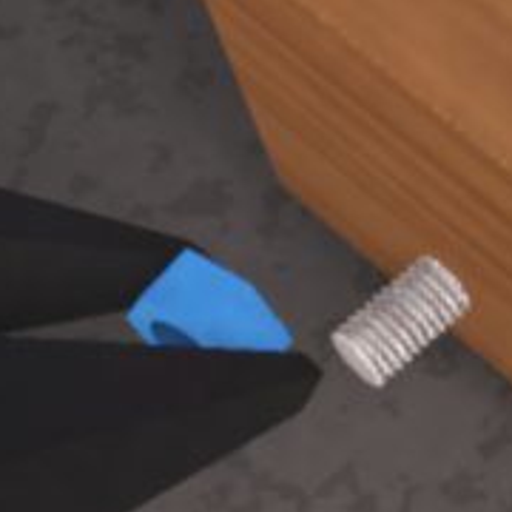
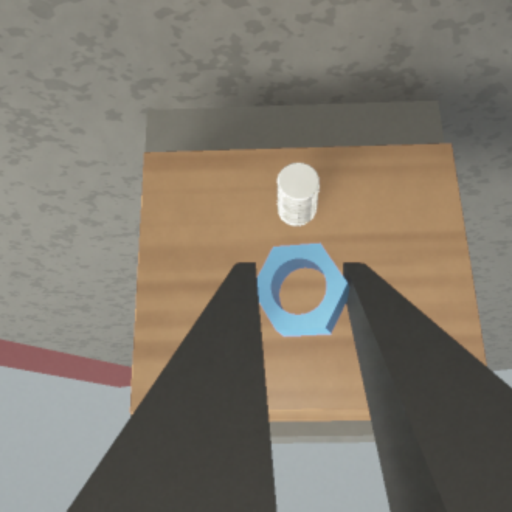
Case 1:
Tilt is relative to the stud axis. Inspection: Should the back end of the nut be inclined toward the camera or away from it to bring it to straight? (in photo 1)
The back end should be inclined 10° away from the camera.

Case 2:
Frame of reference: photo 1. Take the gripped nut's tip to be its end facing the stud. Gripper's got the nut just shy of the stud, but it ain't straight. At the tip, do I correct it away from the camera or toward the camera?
Toward

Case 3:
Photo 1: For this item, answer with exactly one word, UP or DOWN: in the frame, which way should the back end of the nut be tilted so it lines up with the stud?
UP

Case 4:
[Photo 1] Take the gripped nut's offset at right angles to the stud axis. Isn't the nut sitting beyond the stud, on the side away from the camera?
No

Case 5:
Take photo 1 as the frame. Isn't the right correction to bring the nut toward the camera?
No

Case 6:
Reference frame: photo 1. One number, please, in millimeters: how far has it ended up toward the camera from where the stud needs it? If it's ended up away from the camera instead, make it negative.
+20.8 mm

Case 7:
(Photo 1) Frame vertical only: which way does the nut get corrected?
Toward the bottom

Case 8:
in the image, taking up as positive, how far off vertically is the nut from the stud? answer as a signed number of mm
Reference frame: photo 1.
+12.3 mm
